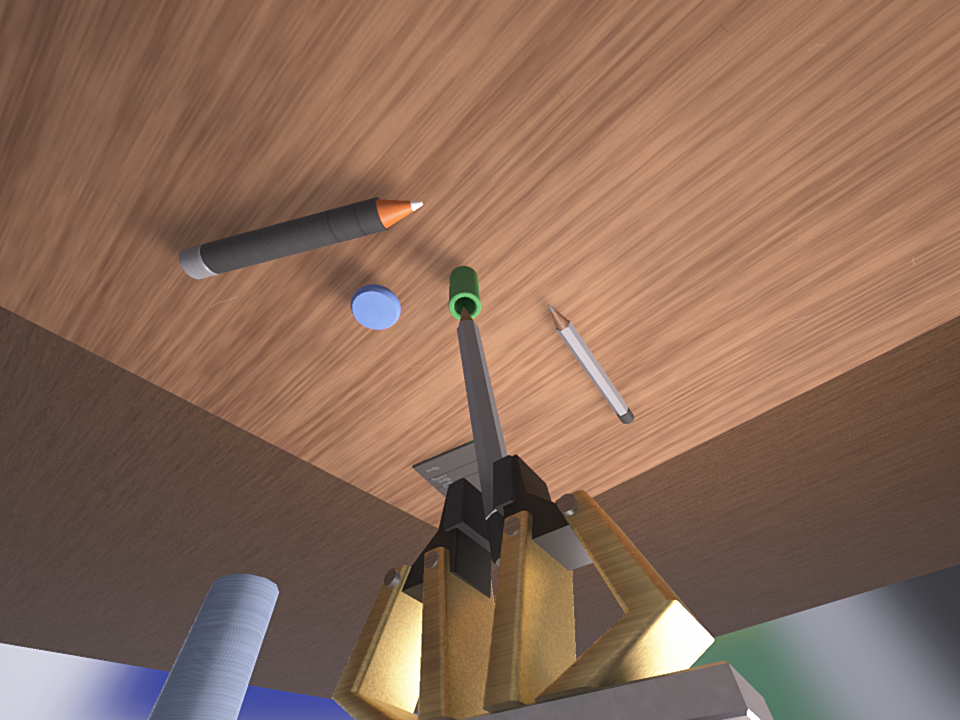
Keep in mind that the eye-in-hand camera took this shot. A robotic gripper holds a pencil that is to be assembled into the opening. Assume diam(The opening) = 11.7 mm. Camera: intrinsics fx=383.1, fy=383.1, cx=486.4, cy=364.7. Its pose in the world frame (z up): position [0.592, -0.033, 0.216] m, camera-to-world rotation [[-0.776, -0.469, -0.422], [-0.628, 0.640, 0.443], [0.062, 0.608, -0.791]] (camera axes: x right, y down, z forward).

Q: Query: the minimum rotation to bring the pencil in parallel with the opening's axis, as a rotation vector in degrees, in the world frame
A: [0, 6, 0]
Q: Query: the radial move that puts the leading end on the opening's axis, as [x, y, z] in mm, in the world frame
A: [-0.8, 0.1, 0.0]
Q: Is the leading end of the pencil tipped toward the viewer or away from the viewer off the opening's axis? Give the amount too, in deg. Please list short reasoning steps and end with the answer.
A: Leading end at (463, 307)
50 mm back along its center line: (475, 370)
If it were straight, that would be at (465, 365)
The difference has a component of 6.1 px away from the viewer
At about 1.84 px/mm, that's 6.1 / 1.84 = 3.3 mm
Its back end leans asin(3.3 / 50) = 4° that way, so its leading end points toward the viewer
Answer: 4° toward
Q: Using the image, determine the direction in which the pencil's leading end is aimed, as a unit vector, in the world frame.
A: [0.11, 0.00, -0.99]
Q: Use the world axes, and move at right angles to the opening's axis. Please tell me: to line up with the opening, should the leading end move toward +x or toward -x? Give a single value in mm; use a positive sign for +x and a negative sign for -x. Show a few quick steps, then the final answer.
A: Move to the right ≈ 0.6 mm, along [-0.78, -0.62, 0.00]
Move away from the viewer ≈ 0.6 mm, along [-0.62, 0.78, 0.00]
x: 0.6 × -0.78 + 0.6 × -0.62 = -0.8 mm
Answer: -0.8
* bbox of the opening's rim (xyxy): [453, 297, 475, 316]
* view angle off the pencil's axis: 33°
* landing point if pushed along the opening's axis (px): (463, 306)
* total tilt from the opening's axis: 6°
